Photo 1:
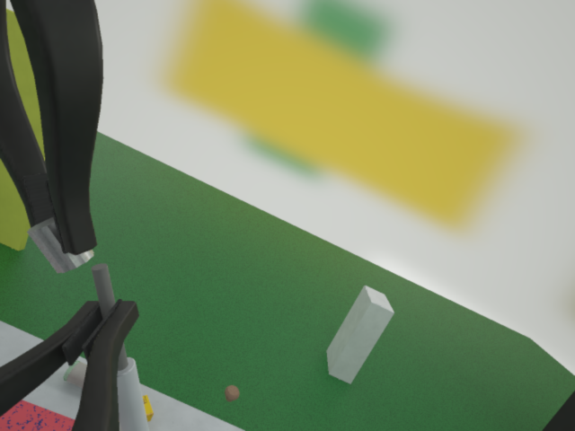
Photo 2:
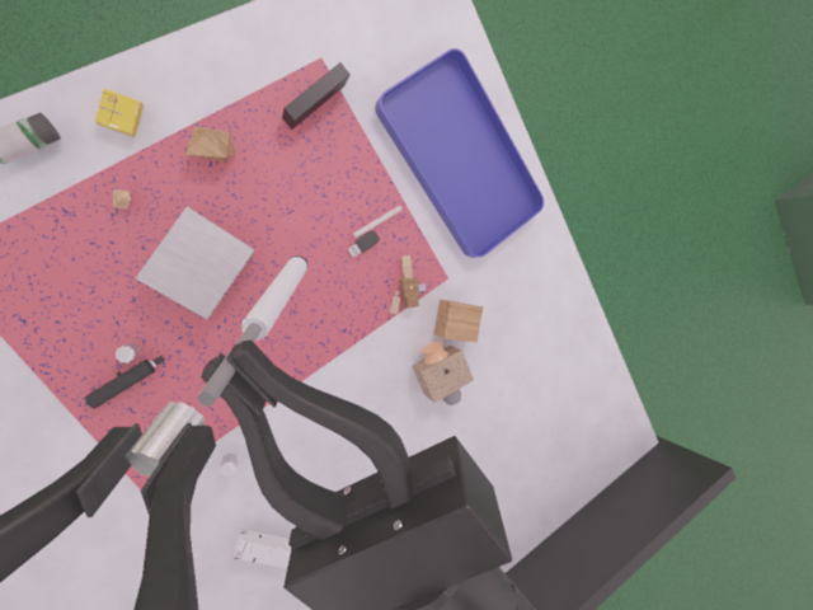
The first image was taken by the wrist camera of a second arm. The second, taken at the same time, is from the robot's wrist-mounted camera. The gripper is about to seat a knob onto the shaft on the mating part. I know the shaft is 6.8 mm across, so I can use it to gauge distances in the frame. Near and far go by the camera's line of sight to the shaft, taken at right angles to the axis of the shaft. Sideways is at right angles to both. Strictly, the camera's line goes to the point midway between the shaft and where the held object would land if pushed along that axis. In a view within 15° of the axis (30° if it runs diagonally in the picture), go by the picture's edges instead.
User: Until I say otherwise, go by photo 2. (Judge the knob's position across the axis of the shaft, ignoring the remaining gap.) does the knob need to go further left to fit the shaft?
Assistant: no
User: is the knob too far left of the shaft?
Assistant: yes
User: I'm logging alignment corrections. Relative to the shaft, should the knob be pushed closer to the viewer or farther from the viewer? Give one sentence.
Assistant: It should be pushed closer to the viewer.
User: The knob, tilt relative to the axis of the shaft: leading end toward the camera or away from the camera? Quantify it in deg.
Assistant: Toward, 18°
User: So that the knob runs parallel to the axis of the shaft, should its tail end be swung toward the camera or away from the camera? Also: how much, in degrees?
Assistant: Toward, 18°
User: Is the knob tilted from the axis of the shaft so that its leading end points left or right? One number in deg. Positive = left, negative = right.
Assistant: -1
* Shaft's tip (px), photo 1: (99, 266)
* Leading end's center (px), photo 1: (76, 262)
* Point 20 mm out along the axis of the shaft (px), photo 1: (90, 228)
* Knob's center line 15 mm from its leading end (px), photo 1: (57, 235)
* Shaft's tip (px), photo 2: (206, 399)
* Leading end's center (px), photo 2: (185, 416)
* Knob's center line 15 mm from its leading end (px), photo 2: (161, 448)
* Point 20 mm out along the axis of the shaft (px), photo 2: (183, 433)
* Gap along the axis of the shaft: 3 mm
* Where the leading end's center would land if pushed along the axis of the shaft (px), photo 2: (188, 411)
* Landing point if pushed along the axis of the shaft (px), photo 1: (77, 267)
